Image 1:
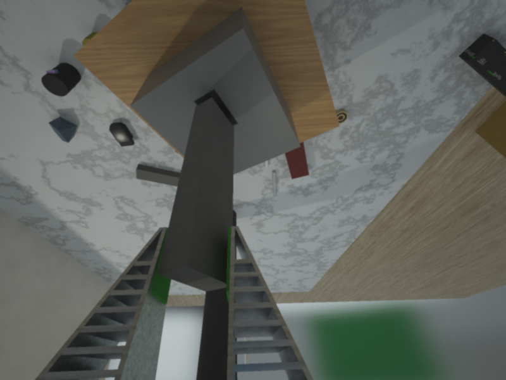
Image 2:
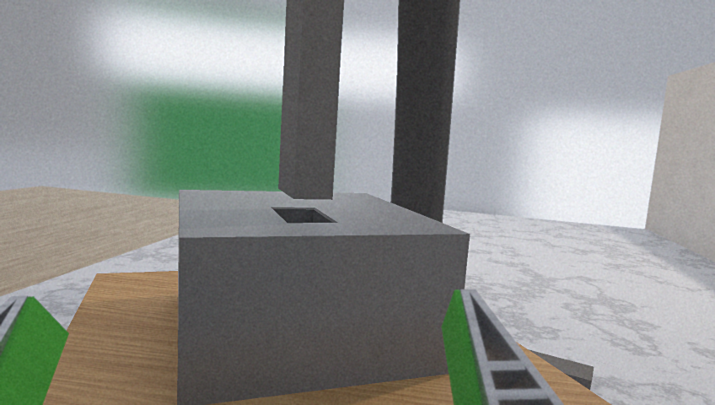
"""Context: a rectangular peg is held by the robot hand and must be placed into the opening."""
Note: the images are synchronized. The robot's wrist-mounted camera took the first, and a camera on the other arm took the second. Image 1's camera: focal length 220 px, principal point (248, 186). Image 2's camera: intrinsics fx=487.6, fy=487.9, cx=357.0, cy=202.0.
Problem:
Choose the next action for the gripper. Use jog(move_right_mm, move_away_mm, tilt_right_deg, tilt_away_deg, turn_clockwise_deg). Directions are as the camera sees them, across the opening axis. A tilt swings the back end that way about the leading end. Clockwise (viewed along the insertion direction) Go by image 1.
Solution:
jog(0.6, 0.9, 0, 0, 0)
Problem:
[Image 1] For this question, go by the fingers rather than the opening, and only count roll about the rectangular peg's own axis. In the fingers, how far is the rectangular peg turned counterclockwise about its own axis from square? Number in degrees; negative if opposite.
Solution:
+31
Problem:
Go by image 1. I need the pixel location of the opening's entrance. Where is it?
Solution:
(217, 112)
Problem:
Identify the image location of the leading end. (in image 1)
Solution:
(215, 117)
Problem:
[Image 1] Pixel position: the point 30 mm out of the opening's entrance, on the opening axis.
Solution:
(214, 137)
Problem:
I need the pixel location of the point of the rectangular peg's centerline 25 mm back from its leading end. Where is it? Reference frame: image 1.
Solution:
(213, 139)
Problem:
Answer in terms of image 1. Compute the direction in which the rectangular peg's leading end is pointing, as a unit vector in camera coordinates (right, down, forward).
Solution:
[-0.03, -0.77, 0.64]
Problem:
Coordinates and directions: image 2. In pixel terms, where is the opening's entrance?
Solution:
(302, 214)
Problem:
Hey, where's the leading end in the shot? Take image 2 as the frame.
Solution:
(303, 193)
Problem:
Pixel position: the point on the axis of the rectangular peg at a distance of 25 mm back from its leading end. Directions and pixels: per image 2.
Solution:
(307, 127)
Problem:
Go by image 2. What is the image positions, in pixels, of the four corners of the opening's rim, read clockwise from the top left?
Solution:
(272, 207), (313, 207), (335, 222), (288, 222)
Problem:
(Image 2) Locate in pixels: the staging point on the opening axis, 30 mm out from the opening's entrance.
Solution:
(306, 136)
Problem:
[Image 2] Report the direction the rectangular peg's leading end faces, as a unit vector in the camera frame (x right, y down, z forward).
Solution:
[-0.07, 0.99, 0.14]
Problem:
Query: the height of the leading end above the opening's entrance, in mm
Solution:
8.2
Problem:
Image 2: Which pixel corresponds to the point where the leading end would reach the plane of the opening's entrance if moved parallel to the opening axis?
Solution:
(302, 215)
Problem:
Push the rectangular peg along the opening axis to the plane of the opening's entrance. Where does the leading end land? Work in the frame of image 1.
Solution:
(216, 111)
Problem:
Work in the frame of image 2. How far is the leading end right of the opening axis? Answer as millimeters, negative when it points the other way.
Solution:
+0.2
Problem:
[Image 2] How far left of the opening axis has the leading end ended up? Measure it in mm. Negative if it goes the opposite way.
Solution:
-0.2
